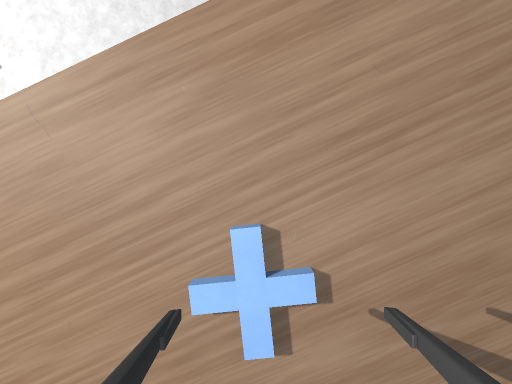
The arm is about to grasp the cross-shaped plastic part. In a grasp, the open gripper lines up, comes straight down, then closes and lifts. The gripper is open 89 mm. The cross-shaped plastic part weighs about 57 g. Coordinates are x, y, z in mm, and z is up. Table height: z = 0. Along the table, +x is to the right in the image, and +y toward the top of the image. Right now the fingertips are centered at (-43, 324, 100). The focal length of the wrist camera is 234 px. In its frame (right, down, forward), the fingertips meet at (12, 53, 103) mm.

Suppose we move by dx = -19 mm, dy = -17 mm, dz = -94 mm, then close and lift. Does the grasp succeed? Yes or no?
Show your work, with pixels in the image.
Open fingertips: (196, 271) and (301, 270)
Their height above the table: 7 mm
Way in: a finger hits the cross-shaped plastic part at (303, 275).
Answer: No
